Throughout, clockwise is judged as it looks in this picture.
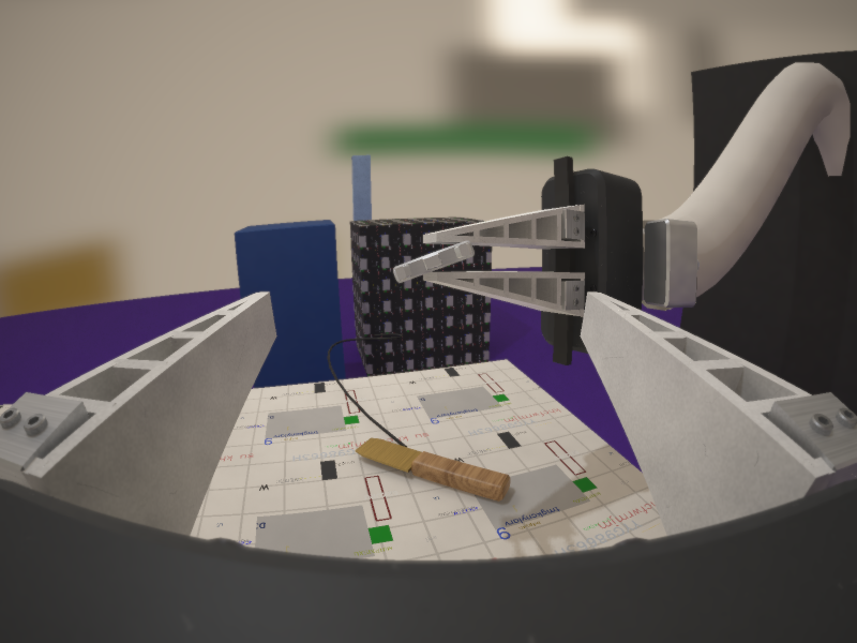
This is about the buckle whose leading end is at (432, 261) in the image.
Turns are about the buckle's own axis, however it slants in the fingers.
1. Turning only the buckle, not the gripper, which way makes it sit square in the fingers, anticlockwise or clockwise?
clockwise

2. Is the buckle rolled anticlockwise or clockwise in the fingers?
anticlockwise

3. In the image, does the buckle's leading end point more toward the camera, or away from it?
toward
